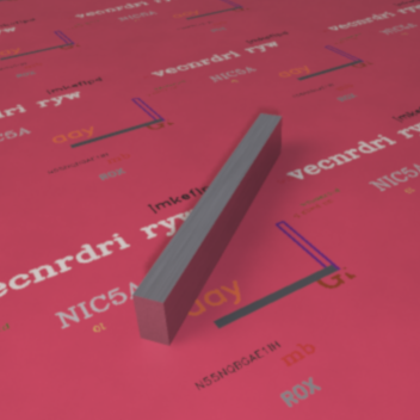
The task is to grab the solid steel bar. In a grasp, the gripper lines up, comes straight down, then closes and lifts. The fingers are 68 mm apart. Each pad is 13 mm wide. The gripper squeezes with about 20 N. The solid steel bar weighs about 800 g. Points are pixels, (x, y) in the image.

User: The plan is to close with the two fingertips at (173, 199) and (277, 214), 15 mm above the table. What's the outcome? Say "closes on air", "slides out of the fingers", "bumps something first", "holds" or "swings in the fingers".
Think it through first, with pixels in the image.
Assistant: Way in: clear.
The fingers overlap it by 16 mm from their tips.
Width at the pads: 17 mm
Once gripped, the pads press on it head-on.
Weight: about 800 g
Center of mass: (224, 207), 1 mm horizontally from the middle of where it's gripped
The pads can hold that.
Answer: holds
